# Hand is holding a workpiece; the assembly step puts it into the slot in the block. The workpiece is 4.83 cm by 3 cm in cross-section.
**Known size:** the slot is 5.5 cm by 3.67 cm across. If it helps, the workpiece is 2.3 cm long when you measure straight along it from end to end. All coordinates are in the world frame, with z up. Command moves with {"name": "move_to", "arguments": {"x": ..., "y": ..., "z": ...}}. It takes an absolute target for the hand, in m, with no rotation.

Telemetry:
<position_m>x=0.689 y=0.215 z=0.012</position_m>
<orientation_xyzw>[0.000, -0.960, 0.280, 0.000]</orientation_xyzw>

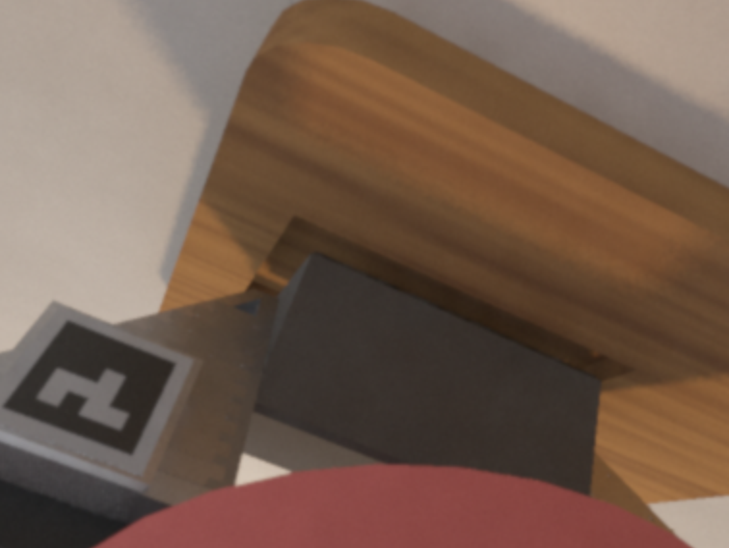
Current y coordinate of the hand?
0.215
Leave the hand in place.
{"name": "move_to", "arguments": {"x": 0.689, "y": 0.215, "z": 0.012}}
